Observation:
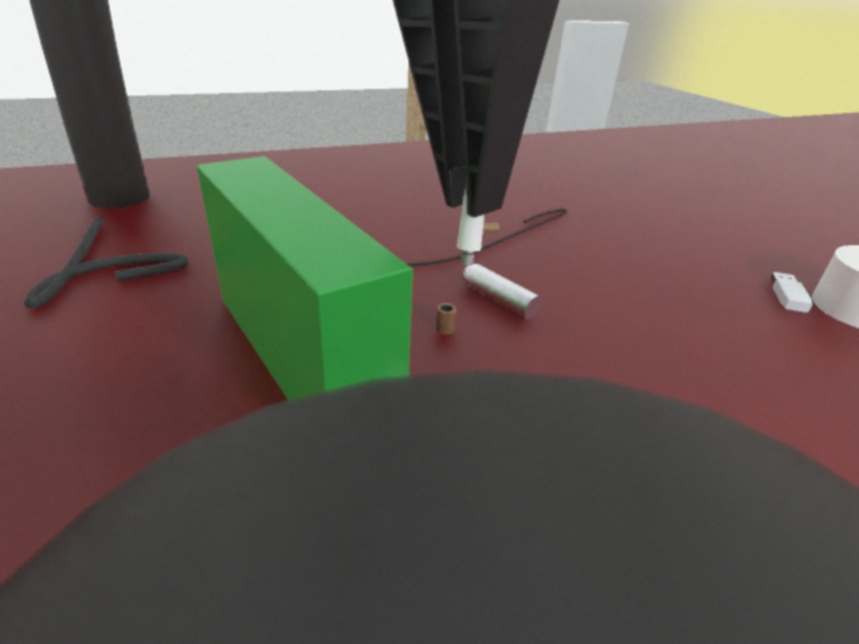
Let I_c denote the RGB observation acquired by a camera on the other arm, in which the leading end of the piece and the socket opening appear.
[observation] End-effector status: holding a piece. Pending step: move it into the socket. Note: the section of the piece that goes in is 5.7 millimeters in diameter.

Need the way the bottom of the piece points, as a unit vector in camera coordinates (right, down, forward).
[-0.09, 0.93, 0.35]

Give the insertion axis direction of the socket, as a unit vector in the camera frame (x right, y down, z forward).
[-0.05, 0.83, 0.56]

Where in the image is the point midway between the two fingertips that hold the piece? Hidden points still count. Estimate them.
(473,206)

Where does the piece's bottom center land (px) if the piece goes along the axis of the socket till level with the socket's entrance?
(462,304)

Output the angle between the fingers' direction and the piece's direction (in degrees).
16 degrees

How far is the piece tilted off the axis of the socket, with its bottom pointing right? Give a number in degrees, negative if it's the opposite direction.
-1

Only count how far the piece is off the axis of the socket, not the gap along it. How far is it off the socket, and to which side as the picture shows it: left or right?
7.9 mm to the right

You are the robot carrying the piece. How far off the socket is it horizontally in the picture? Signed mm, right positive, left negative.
+7.9 mm

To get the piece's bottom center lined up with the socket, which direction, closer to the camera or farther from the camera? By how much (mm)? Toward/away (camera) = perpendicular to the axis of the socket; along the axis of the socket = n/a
closer, 5.2 mm

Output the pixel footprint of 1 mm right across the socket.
2.0

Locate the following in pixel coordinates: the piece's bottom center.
(466,264)

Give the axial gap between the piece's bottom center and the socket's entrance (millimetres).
23.2 mm

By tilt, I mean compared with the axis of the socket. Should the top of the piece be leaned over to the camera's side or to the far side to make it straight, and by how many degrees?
To the camera's side, 13 degrees.

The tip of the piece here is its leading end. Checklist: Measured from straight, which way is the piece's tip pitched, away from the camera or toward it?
The tip is pitched 13° toward the camera.

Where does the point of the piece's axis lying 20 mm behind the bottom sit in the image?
(471,224)

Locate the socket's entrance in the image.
(446,308)
